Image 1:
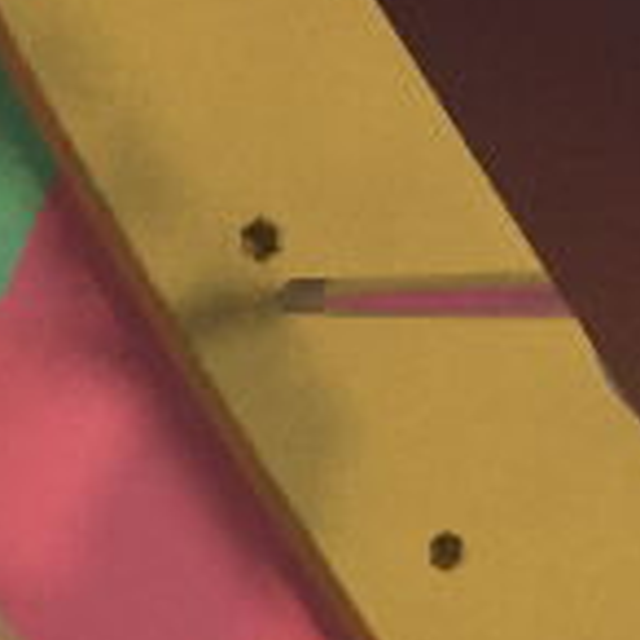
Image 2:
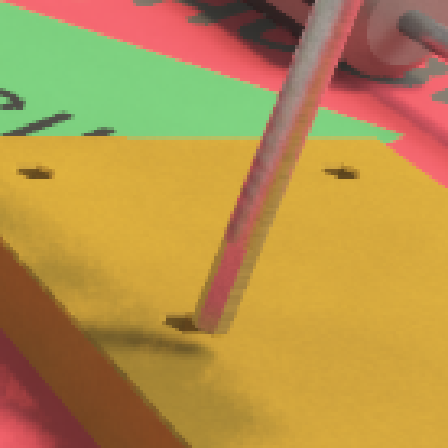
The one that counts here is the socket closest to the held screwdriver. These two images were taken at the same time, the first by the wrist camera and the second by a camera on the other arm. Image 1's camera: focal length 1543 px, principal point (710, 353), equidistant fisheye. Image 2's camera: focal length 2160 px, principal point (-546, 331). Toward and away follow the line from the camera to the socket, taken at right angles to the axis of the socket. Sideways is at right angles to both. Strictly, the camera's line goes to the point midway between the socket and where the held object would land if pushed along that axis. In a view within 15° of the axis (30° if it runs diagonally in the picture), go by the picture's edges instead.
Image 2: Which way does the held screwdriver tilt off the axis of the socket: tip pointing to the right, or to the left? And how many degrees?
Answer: 6 degrees left

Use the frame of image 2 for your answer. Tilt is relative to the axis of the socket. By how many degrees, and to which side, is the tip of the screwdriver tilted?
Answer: 6° to the left

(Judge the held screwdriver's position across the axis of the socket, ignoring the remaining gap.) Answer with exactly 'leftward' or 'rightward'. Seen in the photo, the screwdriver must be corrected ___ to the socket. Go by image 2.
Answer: leftward

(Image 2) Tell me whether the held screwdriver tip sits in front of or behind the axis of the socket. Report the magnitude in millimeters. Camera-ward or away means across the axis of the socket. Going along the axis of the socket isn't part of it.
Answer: 5.8 mm in front

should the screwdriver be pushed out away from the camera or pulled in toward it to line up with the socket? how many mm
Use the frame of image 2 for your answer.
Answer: pushed out away from the camera, 5.8 mm

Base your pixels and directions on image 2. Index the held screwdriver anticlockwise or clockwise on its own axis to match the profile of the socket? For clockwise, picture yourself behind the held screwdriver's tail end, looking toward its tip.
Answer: Clockwise

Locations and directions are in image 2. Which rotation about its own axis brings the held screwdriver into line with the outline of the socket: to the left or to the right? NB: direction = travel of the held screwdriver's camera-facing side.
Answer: Left
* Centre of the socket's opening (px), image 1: (261, 240)
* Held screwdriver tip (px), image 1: (291, 298)
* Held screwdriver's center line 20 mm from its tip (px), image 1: (396, 296)
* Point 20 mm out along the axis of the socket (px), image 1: (339, 237)
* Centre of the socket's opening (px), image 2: (184, 321)
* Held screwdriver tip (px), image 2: (208, 328)
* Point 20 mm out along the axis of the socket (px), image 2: (228, 145)
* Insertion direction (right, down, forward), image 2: [-0.07, 0.89, 0.46]
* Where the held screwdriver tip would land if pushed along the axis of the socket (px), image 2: (203, 349)
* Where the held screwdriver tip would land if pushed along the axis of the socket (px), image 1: (283, 297)

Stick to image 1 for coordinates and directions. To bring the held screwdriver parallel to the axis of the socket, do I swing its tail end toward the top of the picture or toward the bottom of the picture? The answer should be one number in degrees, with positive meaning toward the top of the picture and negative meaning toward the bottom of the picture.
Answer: -1
